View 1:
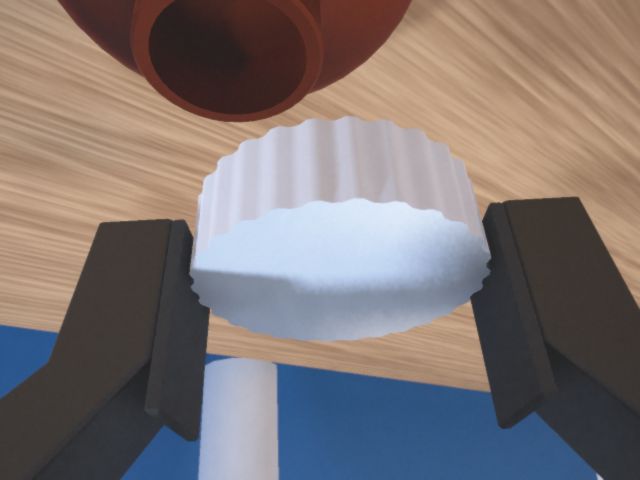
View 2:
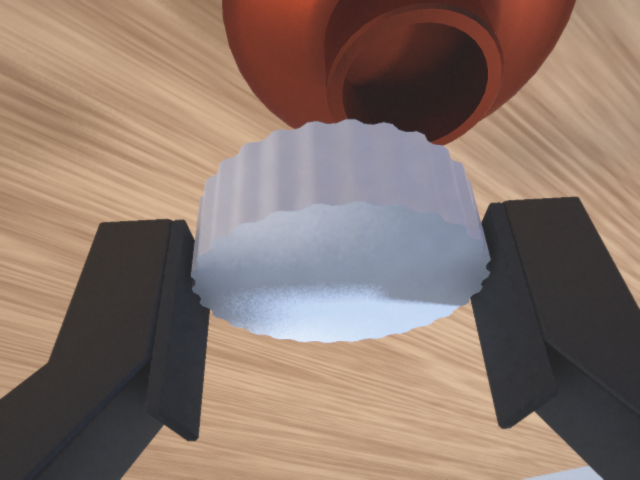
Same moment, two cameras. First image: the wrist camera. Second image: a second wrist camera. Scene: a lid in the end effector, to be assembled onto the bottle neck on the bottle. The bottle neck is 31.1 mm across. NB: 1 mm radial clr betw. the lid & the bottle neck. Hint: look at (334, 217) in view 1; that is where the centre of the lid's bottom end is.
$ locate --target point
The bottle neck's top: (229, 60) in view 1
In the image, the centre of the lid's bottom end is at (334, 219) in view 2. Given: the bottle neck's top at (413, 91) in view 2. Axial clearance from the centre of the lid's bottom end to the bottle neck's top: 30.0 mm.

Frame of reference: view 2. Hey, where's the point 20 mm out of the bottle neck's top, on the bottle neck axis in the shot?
(432, 171)

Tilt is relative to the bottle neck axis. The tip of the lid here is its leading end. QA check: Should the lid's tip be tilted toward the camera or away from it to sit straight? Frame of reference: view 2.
The tip should be tilted 5° away from the camera.

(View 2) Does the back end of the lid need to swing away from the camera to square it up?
No

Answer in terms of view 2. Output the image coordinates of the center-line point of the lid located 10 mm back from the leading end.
(339, 282)

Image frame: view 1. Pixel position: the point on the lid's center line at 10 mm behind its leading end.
(338, 281)

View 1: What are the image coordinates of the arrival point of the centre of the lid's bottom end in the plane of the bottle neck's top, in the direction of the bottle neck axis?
(322, 61)

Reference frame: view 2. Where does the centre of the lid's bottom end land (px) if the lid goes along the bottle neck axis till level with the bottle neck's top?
(327, 89)

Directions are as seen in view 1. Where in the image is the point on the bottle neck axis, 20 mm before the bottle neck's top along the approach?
(225, 159)

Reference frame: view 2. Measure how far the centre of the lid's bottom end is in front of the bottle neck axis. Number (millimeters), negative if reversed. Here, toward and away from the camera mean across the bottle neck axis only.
4.0

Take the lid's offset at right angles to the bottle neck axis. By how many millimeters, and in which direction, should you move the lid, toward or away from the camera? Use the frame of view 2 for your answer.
4.0 mm away from the camera

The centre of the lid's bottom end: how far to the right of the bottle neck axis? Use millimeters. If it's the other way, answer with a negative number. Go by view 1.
15.4

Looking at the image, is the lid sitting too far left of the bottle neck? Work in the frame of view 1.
No
